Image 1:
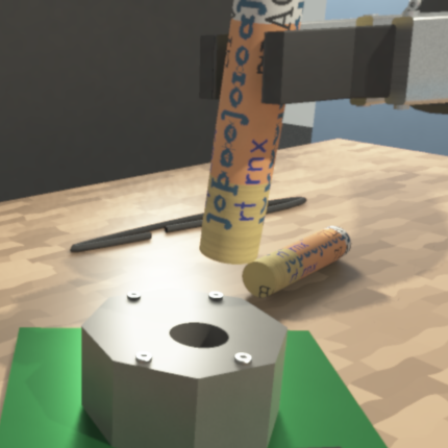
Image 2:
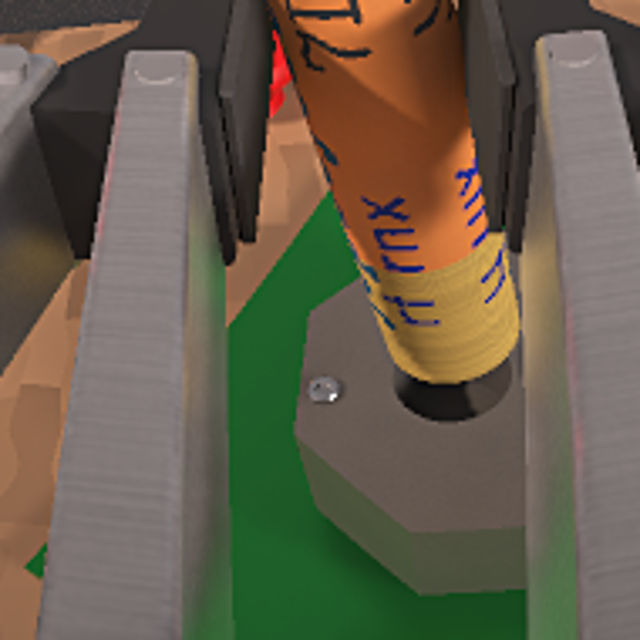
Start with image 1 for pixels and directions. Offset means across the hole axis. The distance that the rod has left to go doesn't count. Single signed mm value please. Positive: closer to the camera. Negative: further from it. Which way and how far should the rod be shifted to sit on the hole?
6.9
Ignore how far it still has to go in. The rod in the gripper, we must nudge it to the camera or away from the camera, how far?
To the camera, 6.9 mm.
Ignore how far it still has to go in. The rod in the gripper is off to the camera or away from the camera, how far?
Away from the camera, 6.9 mm.
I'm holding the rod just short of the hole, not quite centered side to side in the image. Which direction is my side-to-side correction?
Leftward.
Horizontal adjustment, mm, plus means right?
-9.0 mm
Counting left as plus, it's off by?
-9.0 mm
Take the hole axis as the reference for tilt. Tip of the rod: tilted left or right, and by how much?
Left by 4°
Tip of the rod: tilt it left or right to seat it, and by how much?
Right by 4°
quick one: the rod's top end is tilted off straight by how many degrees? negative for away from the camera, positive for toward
+5°
